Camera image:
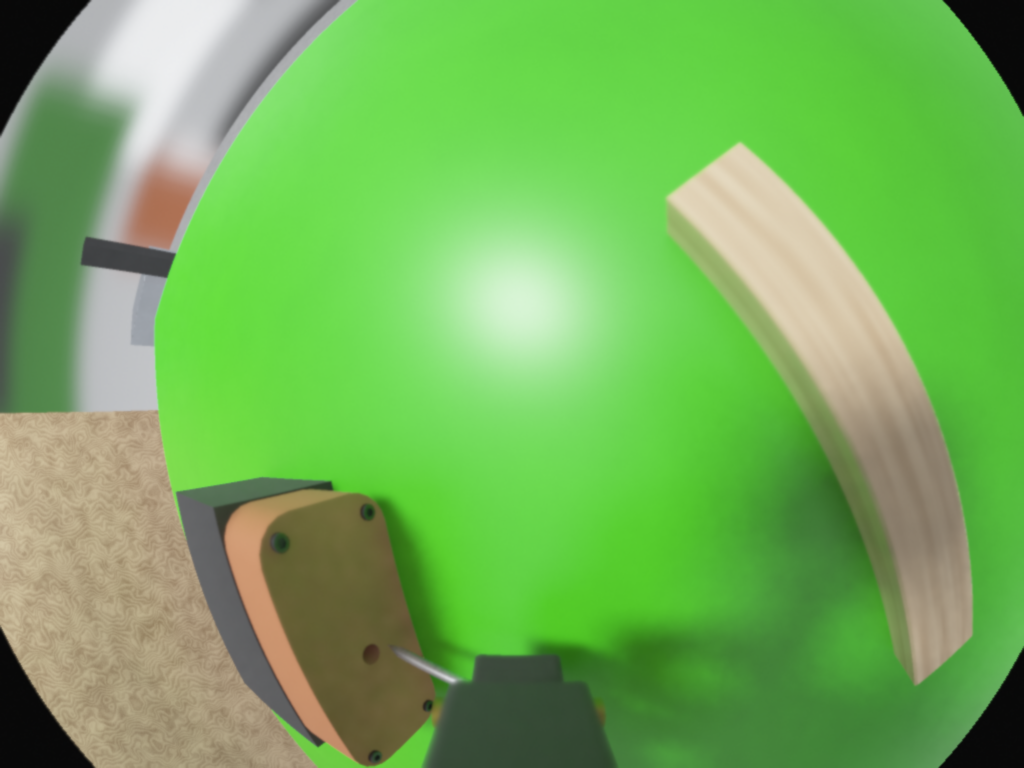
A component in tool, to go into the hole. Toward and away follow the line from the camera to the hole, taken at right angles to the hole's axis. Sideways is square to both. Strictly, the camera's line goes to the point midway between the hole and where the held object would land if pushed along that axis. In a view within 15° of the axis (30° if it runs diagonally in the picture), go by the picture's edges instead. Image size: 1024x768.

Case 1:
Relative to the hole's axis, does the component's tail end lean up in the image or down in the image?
down
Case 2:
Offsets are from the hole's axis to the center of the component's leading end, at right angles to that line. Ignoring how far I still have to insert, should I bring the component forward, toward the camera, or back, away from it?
I should bring it forward.
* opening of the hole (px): (371, 654)
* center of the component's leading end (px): (388, 644)
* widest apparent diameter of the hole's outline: 21 px
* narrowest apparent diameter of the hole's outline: 17 px
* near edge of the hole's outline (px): (363, 651)
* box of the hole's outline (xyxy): [362, 643, 379, 664]
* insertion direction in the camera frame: [-0.91, 0.17, 0.39]
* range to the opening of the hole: 9.6 cm
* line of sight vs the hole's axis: 47°
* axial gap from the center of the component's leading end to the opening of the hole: 0.12 cm
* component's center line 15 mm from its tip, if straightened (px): (436, 660)
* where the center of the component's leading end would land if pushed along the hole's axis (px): (384, 643)
